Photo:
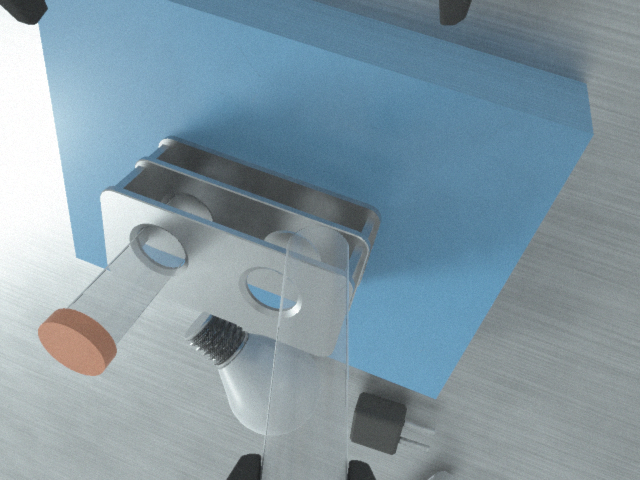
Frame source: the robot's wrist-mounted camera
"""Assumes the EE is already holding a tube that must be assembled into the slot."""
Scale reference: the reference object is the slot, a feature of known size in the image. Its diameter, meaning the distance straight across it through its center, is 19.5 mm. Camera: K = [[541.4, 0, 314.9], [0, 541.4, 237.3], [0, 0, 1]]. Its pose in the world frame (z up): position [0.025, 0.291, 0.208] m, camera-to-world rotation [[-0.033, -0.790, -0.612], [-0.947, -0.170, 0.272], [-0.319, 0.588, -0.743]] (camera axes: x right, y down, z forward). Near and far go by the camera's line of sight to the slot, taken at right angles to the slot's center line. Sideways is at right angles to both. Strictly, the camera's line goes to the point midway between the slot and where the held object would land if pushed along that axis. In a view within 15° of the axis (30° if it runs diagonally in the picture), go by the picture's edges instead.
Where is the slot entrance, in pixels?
(269, 293)
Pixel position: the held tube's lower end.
(318, 246)
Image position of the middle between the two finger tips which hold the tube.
(304, 468)
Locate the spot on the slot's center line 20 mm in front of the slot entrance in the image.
(245, 335)
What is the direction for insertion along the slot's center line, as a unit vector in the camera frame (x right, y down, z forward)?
[0.32, -0.59, 0.74]
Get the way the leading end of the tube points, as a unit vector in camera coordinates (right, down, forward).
[0.05, -0.71, 0.70]
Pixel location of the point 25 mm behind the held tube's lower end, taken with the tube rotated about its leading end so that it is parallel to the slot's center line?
(288, 303)
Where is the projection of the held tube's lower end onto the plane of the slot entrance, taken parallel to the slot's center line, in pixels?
(321, 238)
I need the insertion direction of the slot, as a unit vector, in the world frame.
[0.00, 0.00, -1.00]
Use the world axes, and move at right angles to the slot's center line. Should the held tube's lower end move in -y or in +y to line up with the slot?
+y
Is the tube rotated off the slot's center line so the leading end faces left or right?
left
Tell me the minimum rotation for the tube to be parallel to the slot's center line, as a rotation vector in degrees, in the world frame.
[-15, 8, 0]
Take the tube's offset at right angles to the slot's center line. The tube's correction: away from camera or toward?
Away from the camera.
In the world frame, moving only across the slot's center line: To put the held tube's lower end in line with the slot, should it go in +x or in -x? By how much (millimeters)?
28.0 mm -x
